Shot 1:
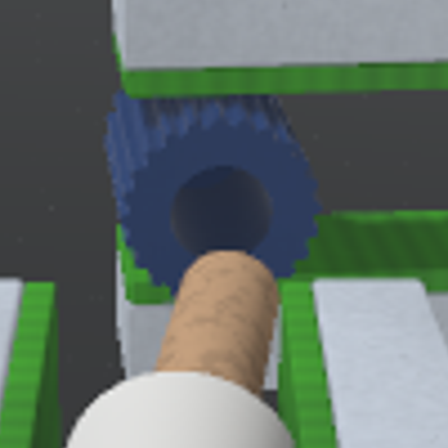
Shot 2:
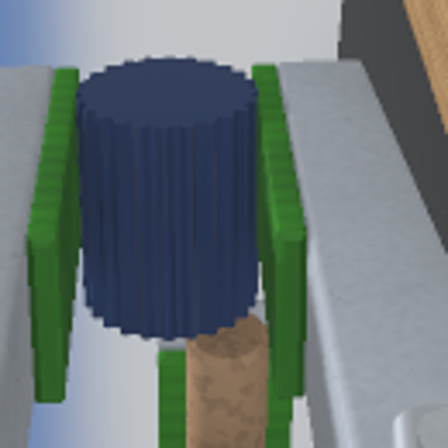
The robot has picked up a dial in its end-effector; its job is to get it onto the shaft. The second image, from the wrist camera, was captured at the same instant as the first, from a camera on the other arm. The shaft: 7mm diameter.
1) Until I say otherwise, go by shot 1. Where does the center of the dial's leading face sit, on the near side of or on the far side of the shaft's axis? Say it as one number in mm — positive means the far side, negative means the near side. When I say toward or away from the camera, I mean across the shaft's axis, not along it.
-4.3

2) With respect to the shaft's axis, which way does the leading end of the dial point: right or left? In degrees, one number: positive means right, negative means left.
12

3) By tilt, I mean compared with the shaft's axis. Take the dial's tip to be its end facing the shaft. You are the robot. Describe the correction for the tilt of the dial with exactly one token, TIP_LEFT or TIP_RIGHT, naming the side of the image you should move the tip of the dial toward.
TIP_LEFT

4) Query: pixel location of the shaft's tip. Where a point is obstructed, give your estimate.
[230, 294]

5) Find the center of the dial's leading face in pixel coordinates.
[221, 214]

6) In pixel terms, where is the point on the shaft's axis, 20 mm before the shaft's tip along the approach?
[254, 197]

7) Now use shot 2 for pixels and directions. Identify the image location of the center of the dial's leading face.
[170, 293]

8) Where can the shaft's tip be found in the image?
[227, 332]

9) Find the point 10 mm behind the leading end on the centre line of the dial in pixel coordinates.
[168, 184]

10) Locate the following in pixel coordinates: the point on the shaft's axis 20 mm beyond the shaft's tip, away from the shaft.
[230, 139]

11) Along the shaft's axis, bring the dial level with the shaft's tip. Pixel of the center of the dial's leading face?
[171, 324]

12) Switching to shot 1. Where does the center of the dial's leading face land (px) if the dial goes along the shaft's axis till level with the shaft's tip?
[216, 231]
